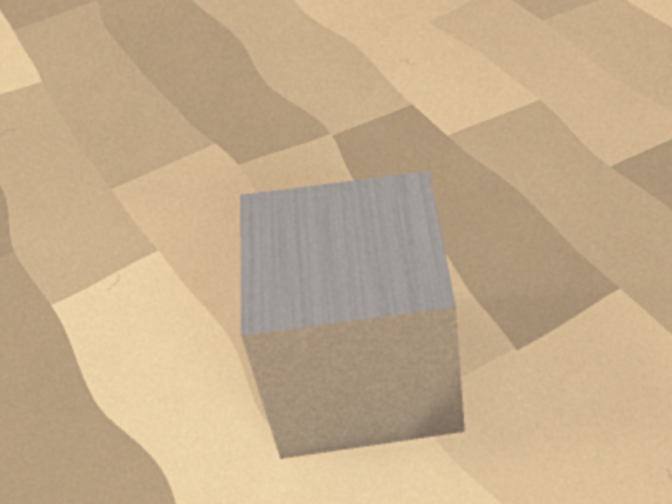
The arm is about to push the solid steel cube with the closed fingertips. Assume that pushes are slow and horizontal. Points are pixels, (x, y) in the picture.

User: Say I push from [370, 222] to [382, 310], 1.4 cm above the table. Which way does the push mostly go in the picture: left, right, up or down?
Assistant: down

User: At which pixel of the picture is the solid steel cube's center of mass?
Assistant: [354, 315]

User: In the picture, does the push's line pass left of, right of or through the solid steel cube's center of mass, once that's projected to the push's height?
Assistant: Right of it

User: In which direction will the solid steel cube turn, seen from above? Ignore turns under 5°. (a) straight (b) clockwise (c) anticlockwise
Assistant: b
